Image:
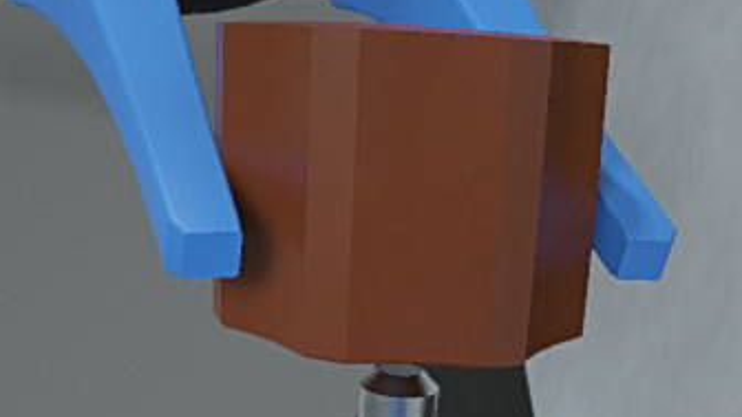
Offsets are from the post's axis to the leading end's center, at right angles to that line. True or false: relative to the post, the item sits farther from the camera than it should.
False

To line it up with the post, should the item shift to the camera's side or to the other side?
the other side

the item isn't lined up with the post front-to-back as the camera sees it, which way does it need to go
back, away from the camera
